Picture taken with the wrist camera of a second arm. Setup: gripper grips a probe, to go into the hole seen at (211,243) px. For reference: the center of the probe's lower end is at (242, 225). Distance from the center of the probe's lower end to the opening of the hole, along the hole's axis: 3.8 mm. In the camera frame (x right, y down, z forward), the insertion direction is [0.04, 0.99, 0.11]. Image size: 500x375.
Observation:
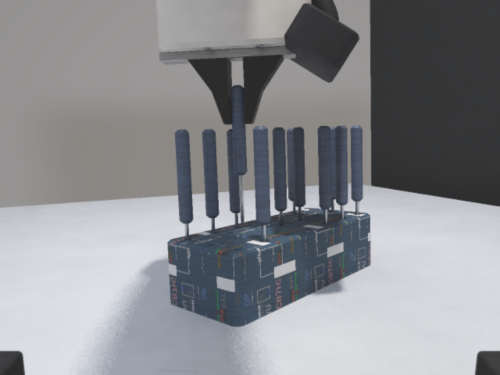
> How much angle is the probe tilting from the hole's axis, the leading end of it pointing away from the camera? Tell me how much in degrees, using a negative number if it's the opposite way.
0.0

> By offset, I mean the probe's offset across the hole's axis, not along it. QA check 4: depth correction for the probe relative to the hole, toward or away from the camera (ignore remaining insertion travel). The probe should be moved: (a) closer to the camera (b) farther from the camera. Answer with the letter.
a

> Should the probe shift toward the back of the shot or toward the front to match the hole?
Toward the front

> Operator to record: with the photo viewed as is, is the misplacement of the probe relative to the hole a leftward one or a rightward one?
Rightward

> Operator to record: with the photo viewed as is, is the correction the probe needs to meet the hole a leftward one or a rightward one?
Leftward
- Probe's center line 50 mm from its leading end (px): (239, 153)
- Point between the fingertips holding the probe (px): (239, 124)
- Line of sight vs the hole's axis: 77.0°
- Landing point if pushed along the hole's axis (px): (242, 231)
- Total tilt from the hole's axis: 0.0°
